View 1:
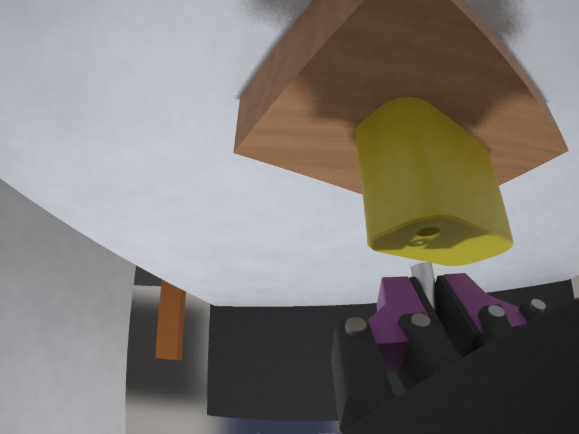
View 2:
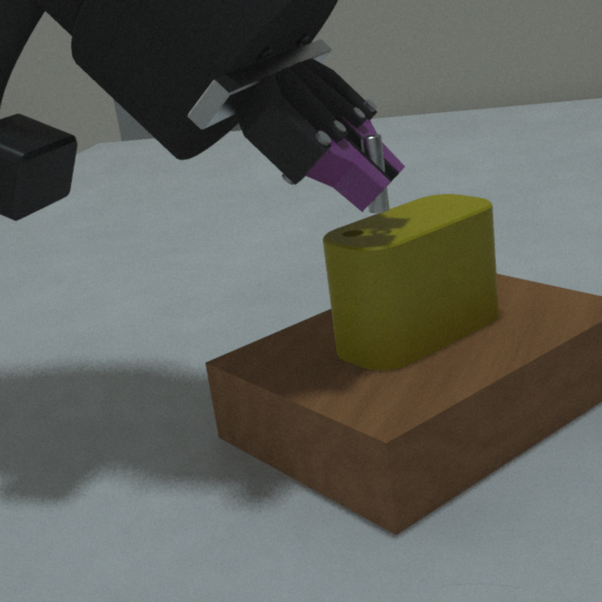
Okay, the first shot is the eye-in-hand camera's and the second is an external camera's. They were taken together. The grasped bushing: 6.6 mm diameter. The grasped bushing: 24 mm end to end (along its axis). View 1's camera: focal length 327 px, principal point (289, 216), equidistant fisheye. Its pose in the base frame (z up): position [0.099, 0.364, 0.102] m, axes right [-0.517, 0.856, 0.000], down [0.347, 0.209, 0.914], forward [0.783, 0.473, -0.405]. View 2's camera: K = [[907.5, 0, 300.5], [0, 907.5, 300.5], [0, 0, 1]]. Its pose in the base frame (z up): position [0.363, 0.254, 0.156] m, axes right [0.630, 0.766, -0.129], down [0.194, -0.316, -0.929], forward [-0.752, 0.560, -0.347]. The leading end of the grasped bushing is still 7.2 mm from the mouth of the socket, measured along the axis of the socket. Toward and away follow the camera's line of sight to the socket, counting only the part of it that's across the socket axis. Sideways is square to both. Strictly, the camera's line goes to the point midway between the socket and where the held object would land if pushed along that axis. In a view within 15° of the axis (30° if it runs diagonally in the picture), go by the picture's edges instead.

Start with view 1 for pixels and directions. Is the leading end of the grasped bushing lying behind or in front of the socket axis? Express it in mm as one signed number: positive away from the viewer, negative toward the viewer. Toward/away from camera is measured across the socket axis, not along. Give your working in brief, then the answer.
View 1: leading end at (421, 265), socket at (428, 231)
View 2: leading end at (379, 210), socket at (352, 233)
Let g be the gap along the axis, d the offset away from view 1's camera, and s the offset to the right in view 1
s ≈ -3.5 mm
In view 1 it looks 9.6 mm out along the axis: 0.94 g + 0.33 d + 0.01 s = 9.6
In view 2 it looks 9.1 mm across the axis (right is positive): 0.99 d - 0.11 s = 9.1
Solving: g = 7.2 mm, d = 8.8 mm
Answer: 8.8
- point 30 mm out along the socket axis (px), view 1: (440, 340)
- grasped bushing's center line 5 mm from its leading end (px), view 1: (424, 281)
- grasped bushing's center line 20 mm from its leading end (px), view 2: (371, 148)
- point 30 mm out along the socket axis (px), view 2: (342, 141)
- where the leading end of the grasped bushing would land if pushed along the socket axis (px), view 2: (381, 232)
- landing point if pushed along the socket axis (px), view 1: (418, 243)
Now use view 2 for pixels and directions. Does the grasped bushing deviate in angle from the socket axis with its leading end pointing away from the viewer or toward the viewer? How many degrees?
toward, 3 degrees
